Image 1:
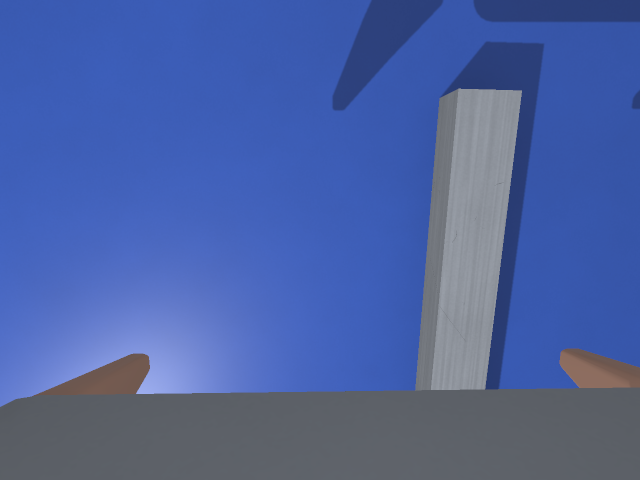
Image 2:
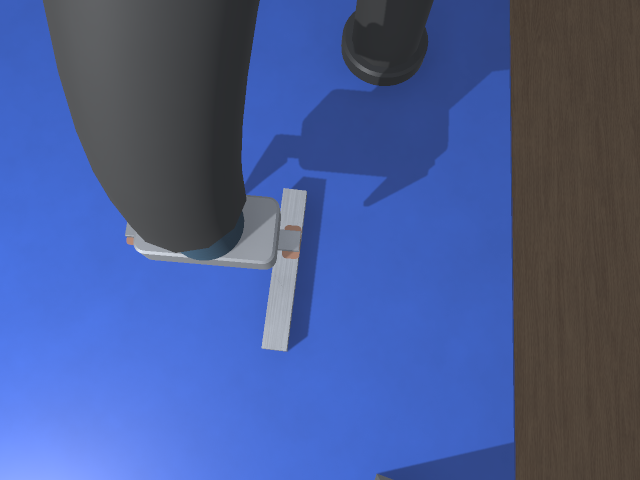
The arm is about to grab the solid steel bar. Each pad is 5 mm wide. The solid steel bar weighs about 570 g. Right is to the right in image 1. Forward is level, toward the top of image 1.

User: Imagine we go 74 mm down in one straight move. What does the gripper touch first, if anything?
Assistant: The solid steel bar
